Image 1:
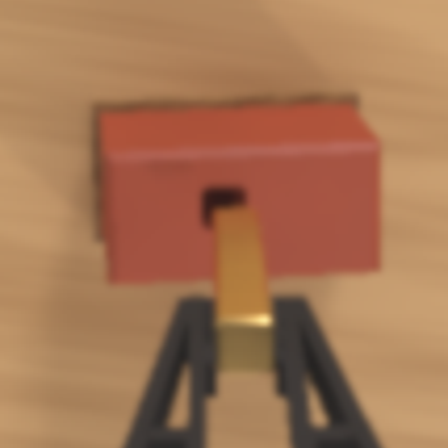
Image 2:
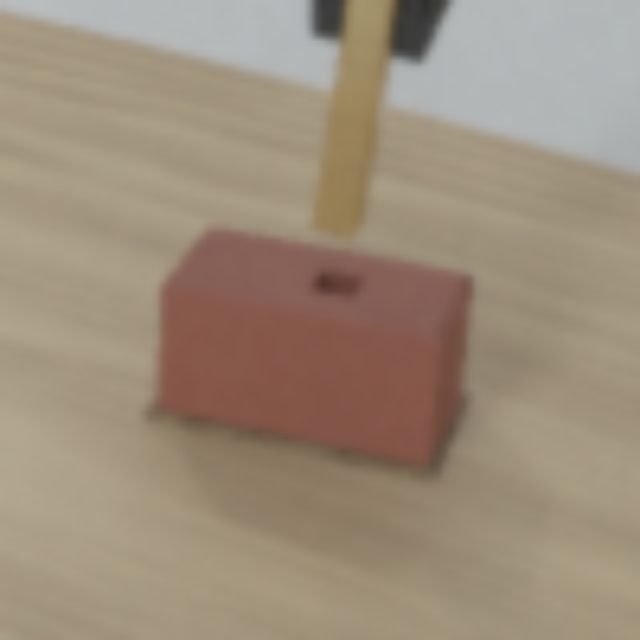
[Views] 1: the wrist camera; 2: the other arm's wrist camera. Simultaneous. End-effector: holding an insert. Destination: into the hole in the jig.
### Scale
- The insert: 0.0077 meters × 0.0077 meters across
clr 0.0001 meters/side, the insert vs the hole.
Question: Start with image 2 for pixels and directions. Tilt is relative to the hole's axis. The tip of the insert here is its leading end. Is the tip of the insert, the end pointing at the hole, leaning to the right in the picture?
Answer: No

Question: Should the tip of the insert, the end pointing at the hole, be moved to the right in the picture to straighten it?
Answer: Yes

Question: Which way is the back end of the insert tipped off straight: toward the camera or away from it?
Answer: The back end is tipped toward the camera.

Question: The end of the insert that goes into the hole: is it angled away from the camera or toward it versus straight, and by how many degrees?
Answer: Away from the camera, 4°
